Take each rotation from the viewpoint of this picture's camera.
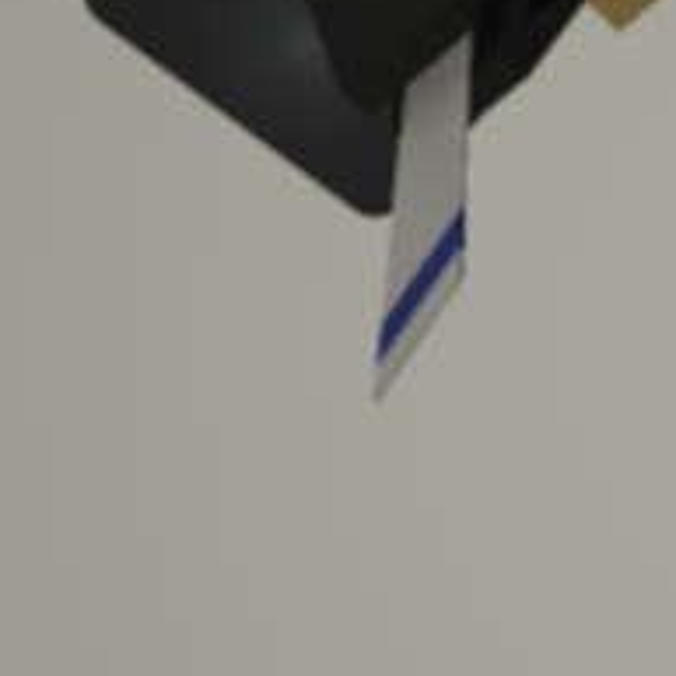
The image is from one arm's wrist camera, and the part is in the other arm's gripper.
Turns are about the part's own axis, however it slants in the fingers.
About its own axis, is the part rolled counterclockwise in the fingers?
yes
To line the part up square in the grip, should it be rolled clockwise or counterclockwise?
clockwise
